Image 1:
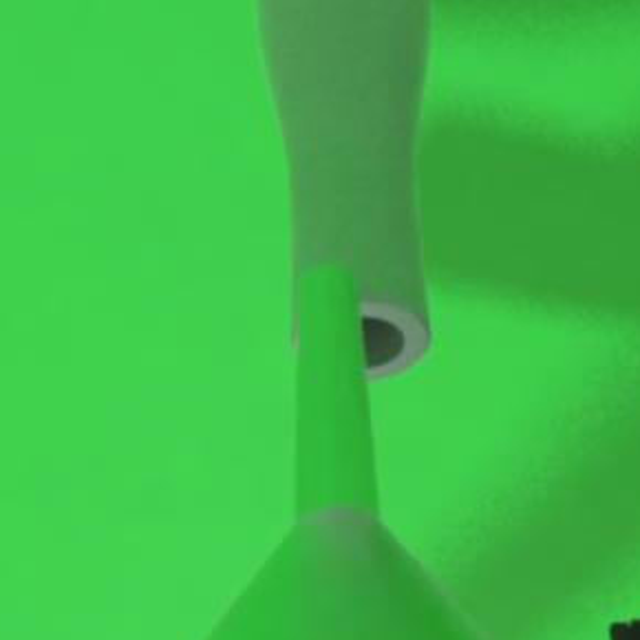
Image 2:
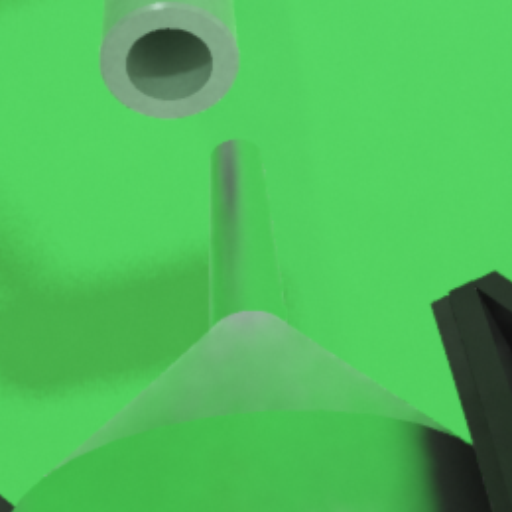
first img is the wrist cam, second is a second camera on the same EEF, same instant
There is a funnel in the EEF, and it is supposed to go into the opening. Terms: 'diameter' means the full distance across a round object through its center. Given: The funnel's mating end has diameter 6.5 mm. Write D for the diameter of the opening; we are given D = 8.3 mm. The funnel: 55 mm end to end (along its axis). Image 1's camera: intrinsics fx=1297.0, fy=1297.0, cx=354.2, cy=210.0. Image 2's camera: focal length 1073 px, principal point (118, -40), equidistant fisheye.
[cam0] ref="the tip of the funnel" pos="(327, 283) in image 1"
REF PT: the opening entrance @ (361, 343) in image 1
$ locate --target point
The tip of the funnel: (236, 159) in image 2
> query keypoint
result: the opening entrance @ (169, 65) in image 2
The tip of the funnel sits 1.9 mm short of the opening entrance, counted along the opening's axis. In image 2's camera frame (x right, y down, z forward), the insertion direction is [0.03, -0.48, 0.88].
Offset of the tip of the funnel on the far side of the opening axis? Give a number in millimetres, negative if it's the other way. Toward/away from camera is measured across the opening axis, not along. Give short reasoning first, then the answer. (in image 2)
Image 2: leading end at (236, 159), opening at (169, 65)
Image 1: leading end at (327, 283), opening at (361, 343)
Let g be the gap along the axis, d the offset away from image 2's camera, and s the offset to the right in image 2
s ≈ 5.9 mm
In image 2 it looks 9.5 mm out along the axis: 0.56 g + 0.83 d - 0.04 s = 9.5
In image 1 it looks -5.4 mm out along the axis: 0.81 g - 0.56 d - 0.17 s = -5.4
Solving: g = 1.8 mm, d = 10.5 mm
Final answer: 10.5

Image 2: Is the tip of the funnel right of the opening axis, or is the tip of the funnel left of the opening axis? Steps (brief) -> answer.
Leading end at (236, 159), opening at (169, 65)
Gap along the axis ≈ 1.9 mm
Pushed straight in, it lands at (235, 147)
Its miss has a component of 60.9 px right
Scale that way ≈ 10.27 px/mm
Offset = 60.9 / 10.27 = 5.9 mm
Final answer: right

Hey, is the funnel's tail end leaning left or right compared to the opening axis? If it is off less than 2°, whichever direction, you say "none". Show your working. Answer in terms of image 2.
Leading end at (236, 159)
30 mm back along its center line: (253, 399)
If it were straight, that would be at (256, 399)
The difference has a component of 2.4 px left
At about 12.92 px/mm, that's 2.4 / 12.92 = 0.2 mm
Its tail end leans asin(0.2 / 30) = 0° that way
Final answer: none
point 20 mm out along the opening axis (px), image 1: (371, 536)
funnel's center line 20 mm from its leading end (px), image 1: (336, 487)
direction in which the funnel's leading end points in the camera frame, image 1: [-0.05, -0.74, 0.67]
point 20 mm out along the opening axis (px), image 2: (170, 204)
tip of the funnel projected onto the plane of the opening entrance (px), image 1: (327, 266)
